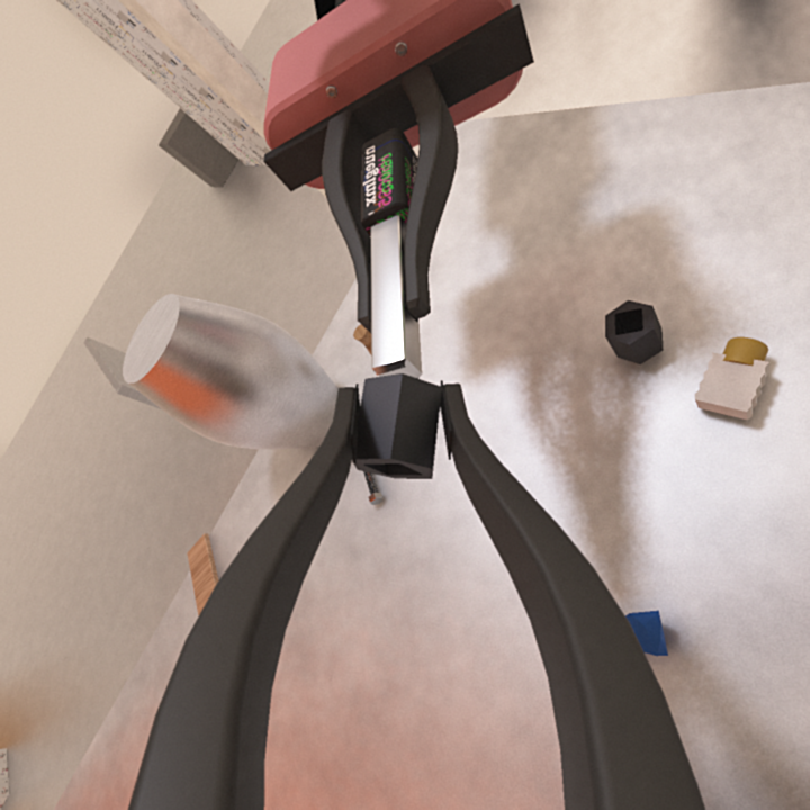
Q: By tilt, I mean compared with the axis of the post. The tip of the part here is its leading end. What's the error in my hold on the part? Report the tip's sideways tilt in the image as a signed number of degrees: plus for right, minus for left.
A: 9.3°

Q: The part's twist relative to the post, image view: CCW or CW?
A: CCW

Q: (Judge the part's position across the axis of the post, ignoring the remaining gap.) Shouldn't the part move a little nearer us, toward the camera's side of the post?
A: No

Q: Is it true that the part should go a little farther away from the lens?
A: Yes

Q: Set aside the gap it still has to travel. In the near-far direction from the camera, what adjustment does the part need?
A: Move it farther from the camera.

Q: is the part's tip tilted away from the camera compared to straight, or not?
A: no

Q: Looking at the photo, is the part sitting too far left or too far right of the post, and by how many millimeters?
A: Too far right, 1.9 mm

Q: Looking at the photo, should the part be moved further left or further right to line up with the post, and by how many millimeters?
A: Further left, 1.9 mm

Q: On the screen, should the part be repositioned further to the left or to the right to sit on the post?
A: It should be repositioned further to the left.
